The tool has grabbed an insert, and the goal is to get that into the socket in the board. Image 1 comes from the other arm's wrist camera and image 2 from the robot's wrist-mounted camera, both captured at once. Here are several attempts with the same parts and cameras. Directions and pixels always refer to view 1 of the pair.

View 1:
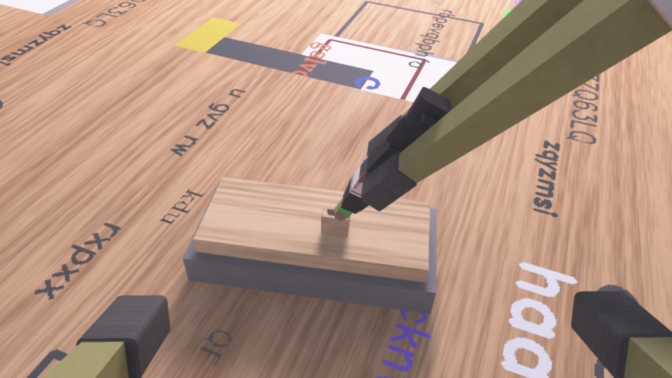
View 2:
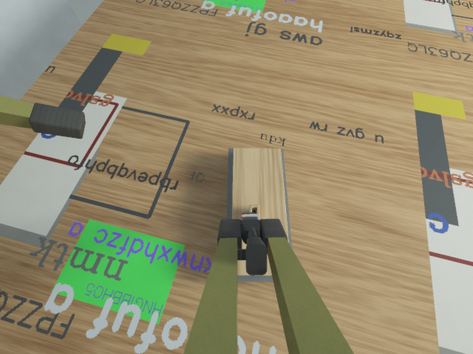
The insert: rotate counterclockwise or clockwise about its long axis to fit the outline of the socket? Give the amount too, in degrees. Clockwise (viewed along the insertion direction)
1 deg clockwise
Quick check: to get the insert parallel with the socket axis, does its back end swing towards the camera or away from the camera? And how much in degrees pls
5 deg away
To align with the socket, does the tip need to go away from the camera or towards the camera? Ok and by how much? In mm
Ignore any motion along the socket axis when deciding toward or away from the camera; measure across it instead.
4.7 mm away
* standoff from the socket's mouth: 1.7 mm

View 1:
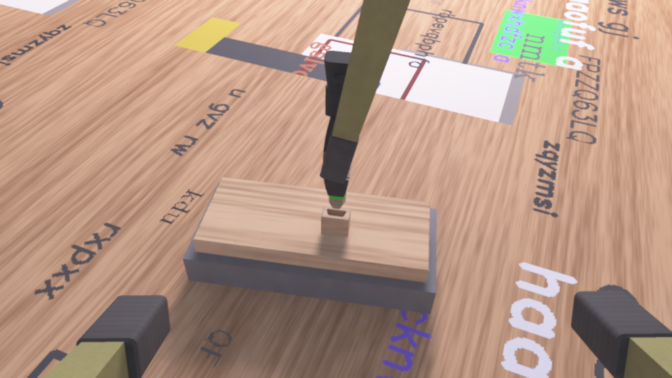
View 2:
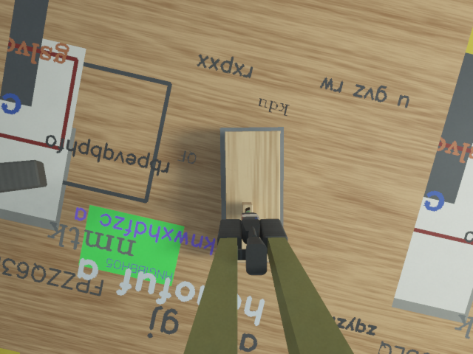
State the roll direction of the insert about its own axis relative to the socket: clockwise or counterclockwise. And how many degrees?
0 deg
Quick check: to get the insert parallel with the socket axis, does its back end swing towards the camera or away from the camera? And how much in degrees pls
0 deg
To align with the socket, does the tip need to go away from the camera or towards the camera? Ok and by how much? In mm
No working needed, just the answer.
0.0 mm
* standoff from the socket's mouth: 2.8 mm

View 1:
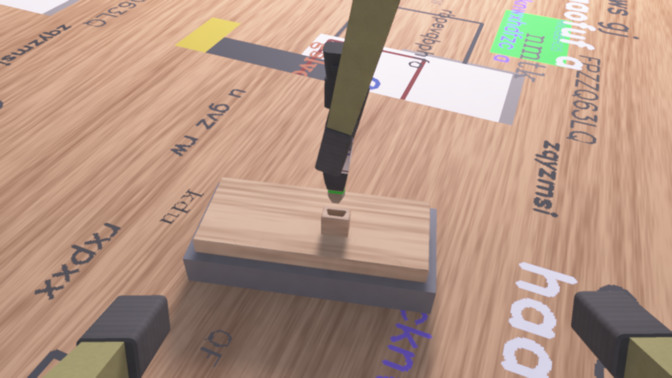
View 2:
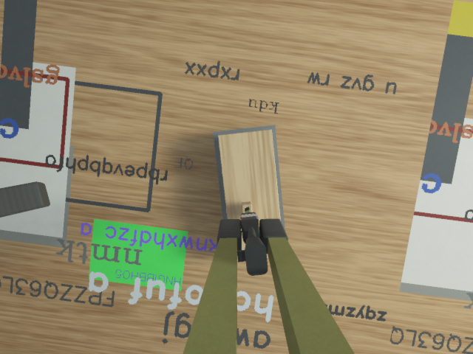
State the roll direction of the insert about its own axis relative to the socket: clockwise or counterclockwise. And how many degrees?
0 deg
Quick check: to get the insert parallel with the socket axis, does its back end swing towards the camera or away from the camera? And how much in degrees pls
0 deg
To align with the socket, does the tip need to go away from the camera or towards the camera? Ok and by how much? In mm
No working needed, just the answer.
0.0 mm
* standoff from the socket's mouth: 5.6 mm

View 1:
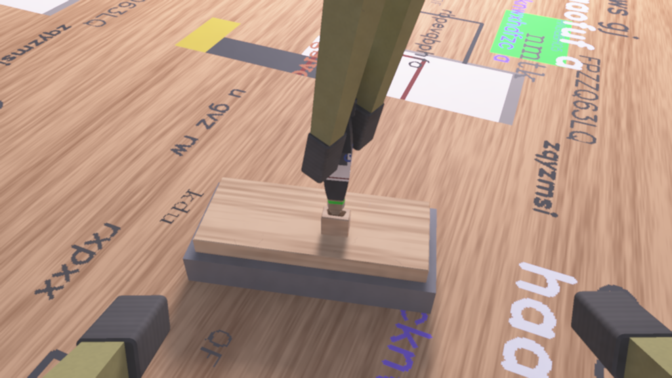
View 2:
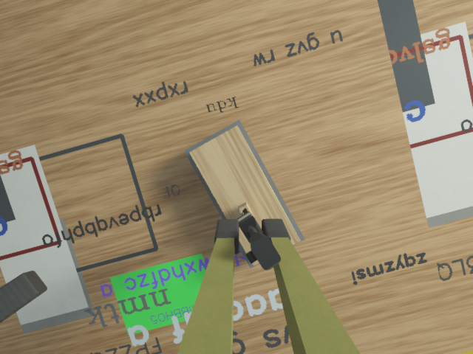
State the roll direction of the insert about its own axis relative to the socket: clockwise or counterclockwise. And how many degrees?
3 deg counterclockwise
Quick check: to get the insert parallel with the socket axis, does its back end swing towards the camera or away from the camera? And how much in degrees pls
6 deg towards
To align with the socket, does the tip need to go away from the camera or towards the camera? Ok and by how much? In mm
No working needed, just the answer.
2.3 mm away
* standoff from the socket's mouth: 1.8 mm
